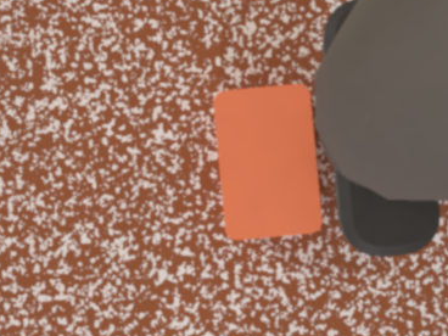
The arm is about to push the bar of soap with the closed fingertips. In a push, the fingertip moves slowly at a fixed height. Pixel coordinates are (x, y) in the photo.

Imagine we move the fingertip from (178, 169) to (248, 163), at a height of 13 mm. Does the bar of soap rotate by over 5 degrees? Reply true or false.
false

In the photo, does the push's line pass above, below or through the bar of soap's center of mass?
Through it

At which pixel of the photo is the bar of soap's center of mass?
(268, 163)

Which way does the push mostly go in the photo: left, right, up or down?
right
